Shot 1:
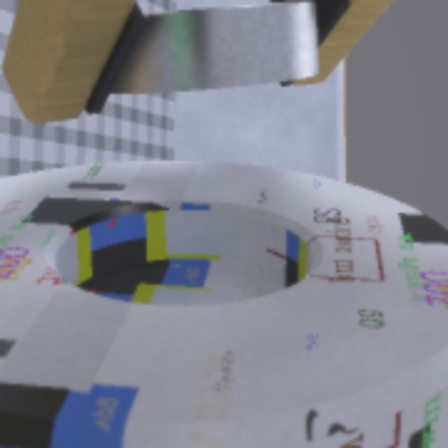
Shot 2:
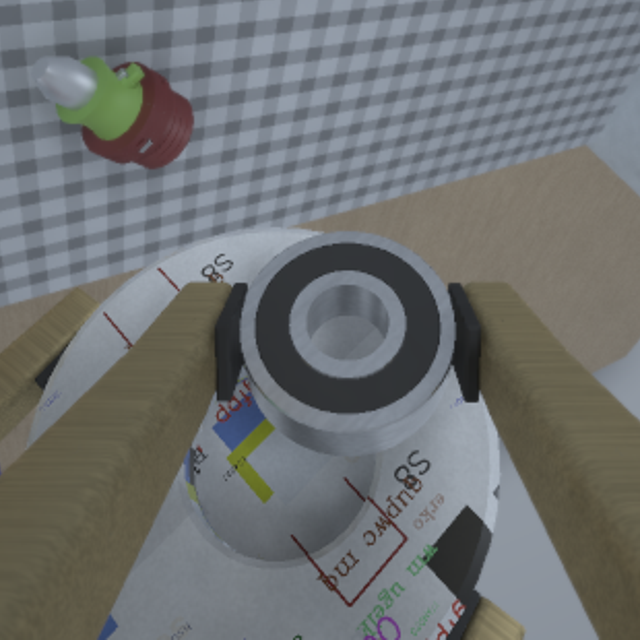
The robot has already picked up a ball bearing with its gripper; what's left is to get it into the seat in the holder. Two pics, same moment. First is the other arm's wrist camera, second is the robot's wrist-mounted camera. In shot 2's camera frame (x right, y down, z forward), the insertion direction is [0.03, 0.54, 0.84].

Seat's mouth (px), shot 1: (183, 245)
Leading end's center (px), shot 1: (203, 80)
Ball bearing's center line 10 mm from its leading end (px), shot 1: (198, 13)
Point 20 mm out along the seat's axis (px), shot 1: (182, 102)
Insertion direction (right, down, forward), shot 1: [0.02, 0.96, 0.27]
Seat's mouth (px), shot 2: (279, 449)
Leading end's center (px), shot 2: (347, 350)
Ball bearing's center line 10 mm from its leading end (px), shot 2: (347, 322)
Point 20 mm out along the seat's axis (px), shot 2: (267, 426)
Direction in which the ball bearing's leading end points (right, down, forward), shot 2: [0.01, 0.65, 0.76]
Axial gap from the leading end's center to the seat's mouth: 19.4 mm
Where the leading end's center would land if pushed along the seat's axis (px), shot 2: (349, 381)
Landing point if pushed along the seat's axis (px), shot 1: (203, 203)
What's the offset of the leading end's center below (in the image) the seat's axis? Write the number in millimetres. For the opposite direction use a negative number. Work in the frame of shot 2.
-12.1
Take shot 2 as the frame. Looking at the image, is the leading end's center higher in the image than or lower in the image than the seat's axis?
Higher
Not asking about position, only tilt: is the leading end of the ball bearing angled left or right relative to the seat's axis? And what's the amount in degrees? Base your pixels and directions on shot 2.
Left, 1°
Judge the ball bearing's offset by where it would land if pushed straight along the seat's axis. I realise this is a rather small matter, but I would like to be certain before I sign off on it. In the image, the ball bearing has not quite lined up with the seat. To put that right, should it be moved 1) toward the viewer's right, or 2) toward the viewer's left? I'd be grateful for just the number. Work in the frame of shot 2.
2
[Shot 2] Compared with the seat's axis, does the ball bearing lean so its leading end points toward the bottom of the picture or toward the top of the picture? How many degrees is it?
Down, 8°
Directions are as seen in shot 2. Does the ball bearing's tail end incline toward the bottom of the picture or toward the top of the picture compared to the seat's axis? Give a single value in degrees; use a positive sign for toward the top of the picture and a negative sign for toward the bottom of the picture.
8
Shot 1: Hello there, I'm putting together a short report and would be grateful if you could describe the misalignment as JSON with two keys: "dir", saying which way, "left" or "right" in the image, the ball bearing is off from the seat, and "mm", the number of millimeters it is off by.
{"dir": "right", "mm": 2.9}
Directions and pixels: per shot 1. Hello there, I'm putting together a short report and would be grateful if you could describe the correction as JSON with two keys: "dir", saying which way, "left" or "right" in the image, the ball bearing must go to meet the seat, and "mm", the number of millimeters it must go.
{"dir": "left", "mm": 2.9}
